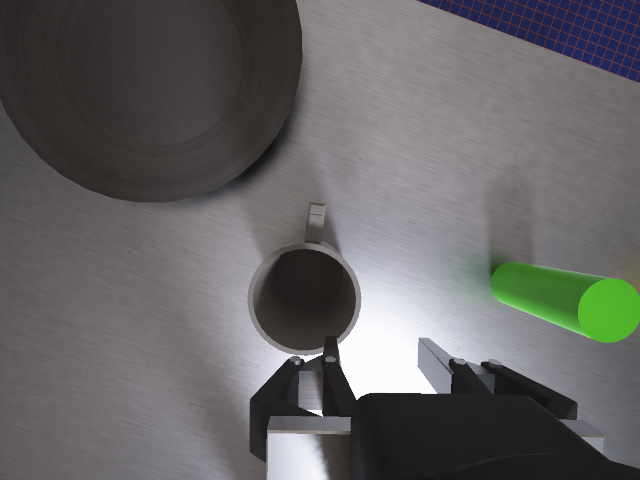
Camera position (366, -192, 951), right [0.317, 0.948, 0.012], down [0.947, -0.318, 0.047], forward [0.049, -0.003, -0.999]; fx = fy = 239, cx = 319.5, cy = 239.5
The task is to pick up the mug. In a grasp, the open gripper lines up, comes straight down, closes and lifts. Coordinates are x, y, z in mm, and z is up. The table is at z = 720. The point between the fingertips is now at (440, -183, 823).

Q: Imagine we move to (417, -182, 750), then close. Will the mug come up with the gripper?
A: Yes

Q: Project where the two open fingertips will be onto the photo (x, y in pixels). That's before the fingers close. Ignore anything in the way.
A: (321, 282) and (374, 283)

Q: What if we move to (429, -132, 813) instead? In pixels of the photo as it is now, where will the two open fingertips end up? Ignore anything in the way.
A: (411, 297) and (487, 298)

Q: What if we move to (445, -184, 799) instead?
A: (334, 339) and (402, 341)
